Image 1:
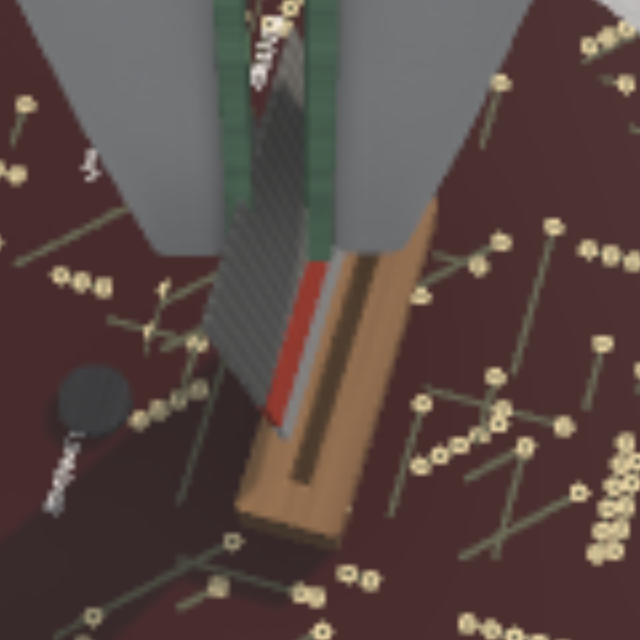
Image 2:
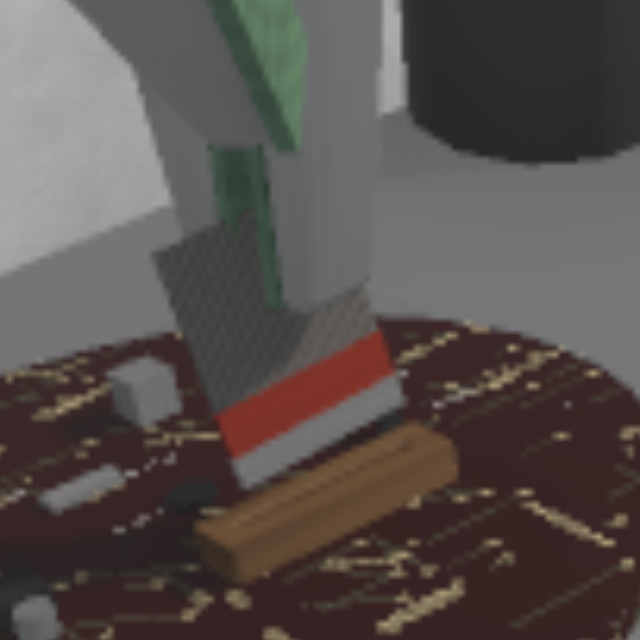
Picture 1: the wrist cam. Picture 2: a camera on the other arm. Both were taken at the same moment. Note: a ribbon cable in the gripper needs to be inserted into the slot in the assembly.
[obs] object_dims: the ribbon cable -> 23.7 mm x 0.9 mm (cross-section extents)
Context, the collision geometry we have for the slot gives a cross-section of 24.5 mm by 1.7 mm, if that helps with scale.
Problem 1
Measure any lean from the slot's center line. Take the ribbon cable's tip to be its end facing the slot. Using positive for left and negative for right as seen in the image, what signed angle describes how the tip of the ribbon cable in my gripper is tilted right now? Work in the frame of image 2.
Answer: -7°
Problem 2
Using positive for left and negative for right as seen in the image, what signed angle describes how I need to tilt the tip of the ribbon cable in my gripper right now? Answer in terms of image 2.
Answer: 7°
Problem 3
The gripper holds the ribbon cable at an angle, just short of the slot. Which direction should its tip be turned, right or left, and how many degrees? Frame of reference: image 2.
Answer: Left, 7 degrees
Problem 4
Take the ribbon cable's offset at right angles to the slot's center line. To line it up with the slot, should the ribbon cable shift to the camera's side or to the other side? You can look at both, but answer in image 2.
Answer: the camera's side
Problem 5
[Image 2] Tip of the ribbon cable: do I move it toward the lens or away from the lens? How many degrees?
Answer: Away from the lens, 6°
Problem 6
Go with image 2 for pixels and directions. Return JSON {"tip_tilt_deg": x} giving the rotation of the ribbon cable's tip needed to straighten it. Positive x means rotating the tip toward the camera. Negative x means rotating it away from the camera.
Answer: {"tip_tilt_deg": -6}
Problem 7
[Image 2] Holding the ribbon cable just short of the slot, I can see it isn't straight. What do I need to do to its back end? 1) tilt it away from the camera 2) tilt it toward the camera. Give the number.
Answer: 2
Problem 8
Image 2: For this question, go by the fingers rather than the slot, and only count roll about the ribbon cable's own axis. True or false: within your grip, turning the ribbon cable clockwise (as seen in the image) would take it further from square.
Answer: True
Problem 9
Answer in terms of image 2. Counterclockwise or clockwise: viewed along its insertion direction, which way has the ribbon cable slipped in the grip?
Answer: It has slipped clockwise in the grip.
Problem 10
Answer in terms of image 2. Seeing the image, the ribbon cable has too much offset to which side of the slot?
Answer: The right
